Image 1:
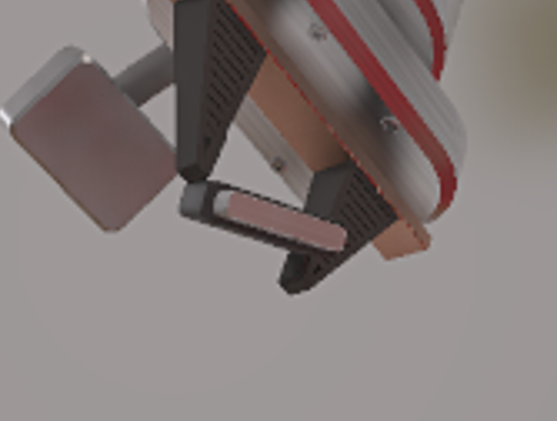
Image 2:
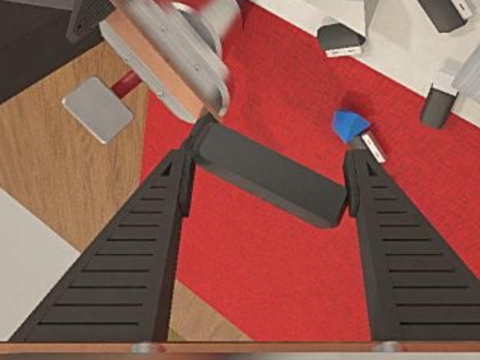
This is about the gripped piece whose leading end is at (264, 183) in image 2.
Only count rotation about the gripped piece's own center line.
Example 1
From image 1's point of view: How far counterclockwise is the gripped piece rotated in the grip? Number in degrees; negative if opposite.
26
